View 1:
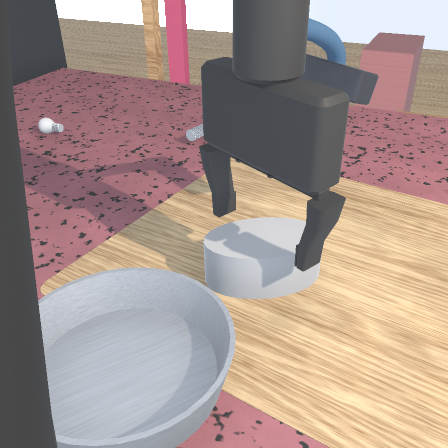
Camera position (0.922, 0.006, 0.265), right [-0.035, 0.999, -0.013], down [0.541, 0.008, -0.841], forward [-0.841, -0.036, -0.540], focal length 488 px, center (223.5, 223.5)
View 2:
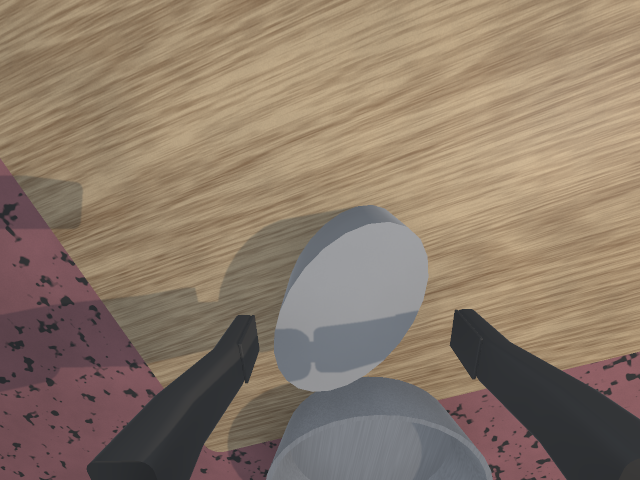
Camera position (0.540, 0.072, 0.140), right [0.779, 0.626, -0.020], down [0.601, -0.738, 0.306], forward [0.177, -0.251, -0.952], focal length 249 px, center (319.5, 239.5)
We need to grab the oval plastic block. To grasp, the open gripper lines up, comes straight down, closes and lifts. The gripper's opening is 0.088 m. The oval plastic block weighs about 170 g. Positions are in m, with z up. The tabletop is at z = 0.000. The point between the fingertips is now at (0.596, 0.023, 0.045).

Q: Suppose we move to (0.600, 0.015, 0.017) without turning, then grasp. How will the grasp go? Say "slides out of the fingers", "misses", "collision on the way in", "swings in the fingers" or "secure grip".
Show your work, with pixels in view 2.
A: Open fingertips: (267, 313) and (421, 308)
Their height above the table: 0.017 m
Way in: clear.
The fingers overlap it by 0.024 m from their tips.
Width at the pads: 0.065 m
Once gripped, the pads press on it about 10° from head-on.
Weight: about 170 g
Center of mass: (343, 294), 0.013 m horizontally from the middle of where it's gripped
The pads can hold that.
Answer: secure grip

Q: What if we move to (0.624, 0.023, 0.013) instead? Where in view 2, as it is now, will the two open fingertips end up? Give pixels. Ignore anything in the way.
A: (308, 322) and (457, 318)

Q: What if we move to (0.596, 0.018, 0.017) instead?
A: (265, 305) and (421, 301)

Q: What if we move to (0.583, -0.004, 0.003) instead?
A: (233, 305) and (373, 301)

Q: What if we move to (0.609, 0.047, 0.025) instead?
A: (313, 290) and (486, 285)

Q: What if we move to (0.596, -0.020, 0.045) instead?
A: (209, 387) and (385, 384)
